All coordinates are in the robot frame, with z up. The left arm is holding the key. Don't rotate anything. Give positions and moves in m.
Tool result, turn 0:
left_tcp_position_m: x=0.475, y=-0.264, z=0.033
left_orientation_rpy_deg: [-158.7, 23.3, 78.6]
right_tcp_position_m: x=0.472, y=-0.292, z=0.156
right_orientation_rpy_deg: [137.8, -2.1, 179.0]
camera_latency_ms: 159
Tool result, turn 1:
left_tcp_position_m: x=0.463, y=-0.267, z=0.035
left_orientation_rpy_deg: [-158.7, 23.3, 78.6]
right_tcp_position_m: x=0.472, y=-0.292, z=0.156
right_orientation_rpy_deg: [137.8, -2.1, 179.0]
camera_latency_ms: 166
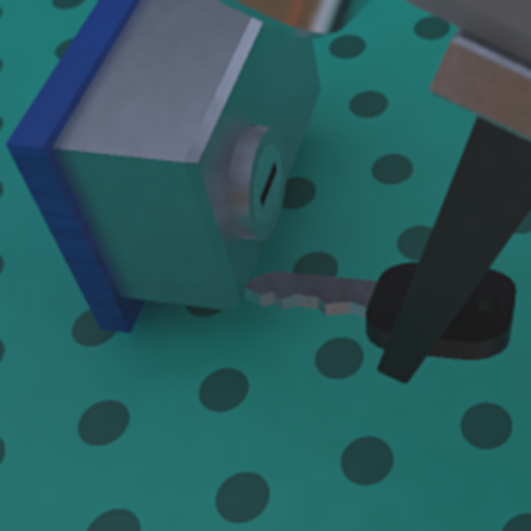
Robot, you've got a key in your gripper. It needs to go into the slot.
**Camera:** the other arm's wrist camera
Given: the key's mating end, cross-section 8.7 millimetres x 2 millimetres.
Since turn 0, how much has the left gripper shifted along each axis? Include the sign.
x=-0.012, y=-0.003, z=0.002
